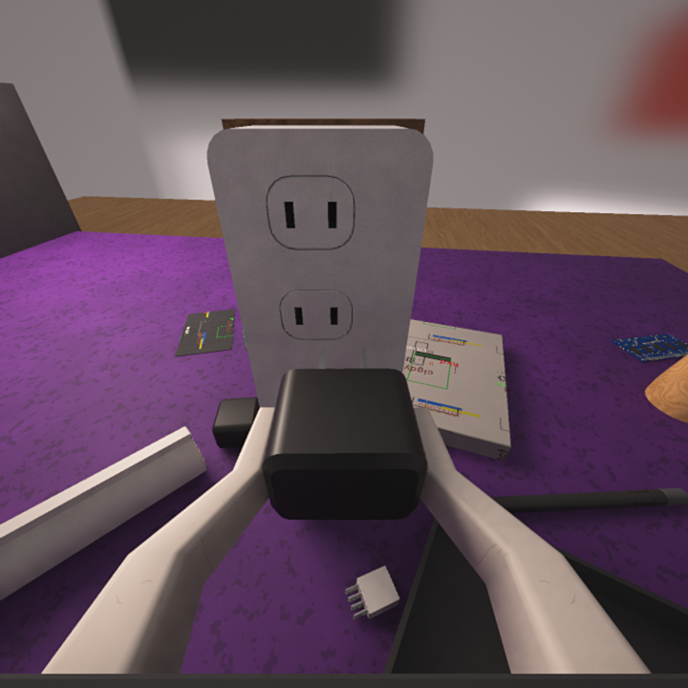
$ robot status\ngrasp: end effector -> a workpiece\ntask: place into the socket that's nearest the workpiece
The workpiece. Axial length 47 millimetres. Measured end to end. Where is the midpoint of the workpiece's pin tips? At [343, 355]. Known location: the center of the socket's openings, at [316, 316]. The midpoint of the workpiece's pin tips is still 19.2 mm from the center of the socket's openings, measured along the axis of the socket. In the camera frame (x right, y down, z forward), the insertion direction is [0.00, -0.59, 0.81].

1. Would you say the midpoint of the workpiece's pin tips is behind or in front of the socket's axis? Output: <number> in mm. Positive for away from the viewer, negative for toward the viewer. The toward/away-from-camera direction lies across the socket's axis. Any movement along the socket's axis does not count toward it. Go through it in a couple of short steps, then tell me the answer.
Leading end at [343, 355], socket at [316, 316]
Gap along the axis ≈ 19.2 mm
Pushed straight in, it lands at [343, 324]
Its miss has a component of 6.4 px away from the viewer
Scale that way ≈ 2.36 px/mm
Offset = 6.4 / 2.36 = 2.7 mm
Answer: +2.7

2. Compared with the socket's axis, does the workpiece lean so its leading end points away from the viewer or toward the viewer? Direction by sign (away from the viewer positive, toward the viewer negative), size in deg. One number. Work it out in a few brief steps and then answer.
If it were straight, the workpiece would be seen about 37° from end-on
It's seen about 37° from end-on
Its back end leans 37 - 37 = 0°
Answer: 0

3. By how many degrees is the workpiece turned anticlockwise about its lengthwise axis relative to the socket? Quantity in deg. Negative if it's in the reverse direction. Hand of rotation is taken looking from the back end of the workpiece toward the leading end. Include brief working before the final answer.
Across its leading end, its midline runs from [321, 355] to [365, 355]
Matched to the socket, that would run from [321, 355] to [365, 355]
So it's rolled about 0°
Answer: 0
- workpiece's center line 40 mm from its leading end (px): [344, 464]
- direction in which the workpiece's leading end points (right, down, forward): [0.00, -0.59, 0.81]
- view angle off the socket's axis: 30°
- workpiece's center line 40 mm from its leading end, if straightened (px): [343, 465]
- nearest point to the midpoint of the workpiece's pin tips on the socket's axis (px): [312, 347]
